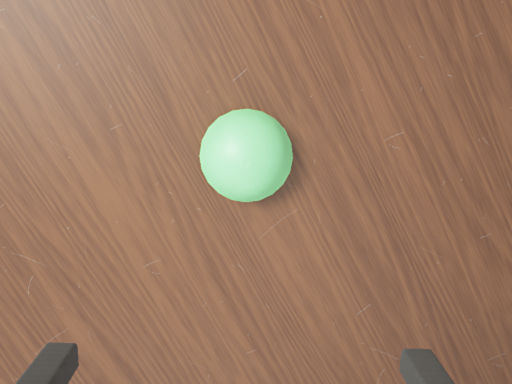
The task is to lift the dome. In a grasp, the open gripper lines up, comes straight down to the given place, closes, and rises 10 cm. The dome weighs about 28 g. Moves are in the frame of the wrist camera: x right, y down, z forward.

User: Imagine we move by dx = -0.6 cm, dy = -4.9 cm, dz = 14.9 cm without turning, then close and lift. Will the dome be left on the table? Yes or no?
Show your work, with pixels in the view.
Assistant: Open fingertips: [168, 177] and [308, 180]
Their height above the table: 1.6 cm
Way in: clear.
The fingers overlap it by 1.0 cm from their tips.
They meet a corner or a slope.
That's too steep for friction to hold.
Answer: Yes

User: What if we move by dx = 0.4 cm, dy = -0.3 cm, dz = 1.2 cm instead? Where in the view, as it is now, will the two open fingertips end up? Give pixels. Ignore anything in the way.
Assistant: [111, 326] and [401, 331]

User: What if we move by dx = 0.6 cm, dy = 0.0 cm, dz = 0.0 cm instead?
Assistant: [103, 354] and [423, 359]
